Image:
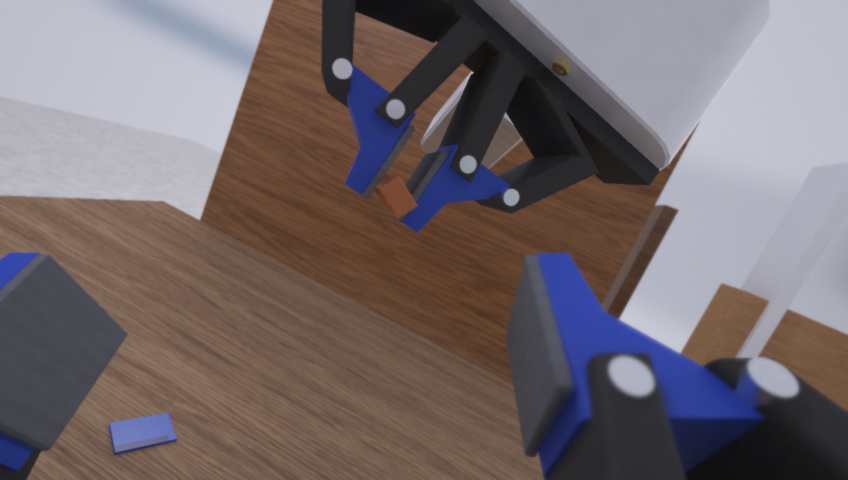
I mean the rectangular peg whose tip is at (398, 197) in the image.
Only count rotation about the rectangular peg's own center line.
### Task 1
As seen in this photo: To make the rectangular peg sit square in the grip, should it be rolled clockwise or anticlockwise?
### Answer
Anticlockwise
